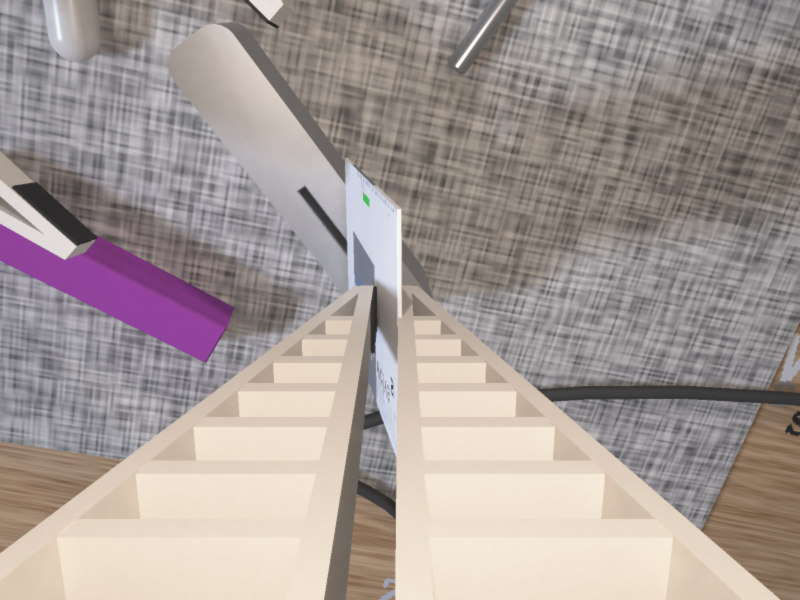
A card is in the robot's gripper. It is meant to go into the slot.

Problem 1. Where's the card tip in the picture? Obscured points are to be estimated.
(348, 246)

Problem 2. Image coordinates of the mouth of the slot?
(355, 259)

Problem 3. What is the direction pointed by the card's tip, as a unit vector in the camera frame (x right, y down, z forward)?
[-0.19, -0.30, 0.94]

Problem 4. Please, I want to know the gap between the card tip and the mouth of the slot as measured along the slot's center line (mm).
4.2 mm

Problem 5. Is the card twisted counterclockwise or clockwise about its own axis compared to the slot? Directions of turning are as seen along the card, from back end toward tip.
Clockwise

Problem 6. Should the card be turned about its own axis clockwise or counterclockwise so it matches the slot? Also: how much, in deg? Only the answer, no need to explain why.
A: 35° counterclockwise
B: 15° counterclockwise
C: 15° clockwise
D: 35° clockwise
A

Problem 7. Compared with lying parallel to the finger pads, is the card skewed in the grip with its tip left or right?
Left

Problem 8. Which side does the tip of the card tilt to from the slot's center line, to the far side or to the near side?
Far side

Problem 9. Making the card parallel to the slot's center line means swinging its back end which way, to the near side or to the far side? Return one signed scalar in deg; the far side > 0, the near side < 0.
4

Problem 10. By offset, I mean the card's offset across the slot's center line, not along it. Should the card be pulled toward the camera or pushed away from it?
pushed

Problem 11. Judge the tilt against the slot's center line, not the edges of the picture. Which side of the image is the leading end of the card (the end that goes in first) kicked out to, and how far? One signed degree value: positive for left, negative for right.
7°

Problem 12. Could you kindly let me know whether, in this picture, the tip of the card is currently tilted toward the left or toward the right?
The tip is tilted toward the left.
